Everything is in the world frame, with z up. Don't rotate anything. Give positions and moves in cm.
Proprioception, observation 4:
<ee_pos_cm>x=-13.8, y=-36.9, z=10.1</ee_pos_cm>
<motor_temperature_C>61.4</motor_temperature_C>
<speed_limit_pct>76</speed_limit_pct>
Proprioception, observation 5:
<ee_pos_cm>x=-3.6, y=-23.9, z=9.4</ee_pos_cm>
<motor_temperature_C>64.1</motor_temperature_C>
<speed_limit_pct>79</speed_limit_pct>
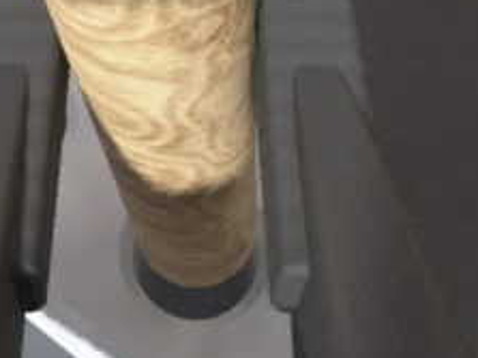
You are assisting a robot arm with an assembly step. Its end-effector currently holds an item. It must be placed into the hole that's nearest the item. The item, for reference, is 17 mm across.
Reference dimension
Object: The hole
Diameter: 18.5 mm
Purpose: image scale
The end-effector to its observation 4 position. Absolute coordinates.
x=-13.8, y=-36.9, z=10.1
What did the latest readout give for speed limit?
79%
